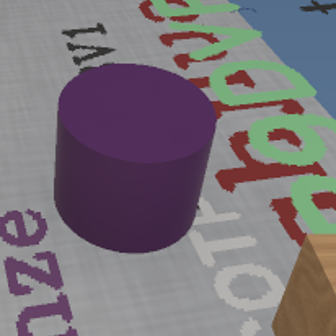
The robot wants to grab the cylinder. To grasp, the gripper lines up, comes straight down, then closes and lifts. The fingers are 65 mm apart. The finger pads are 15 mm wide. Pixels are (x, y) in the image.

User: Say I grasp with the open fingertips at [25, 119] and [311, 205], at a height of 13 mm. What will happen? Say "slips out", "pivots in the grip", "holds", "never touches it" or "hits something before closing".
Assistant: holds
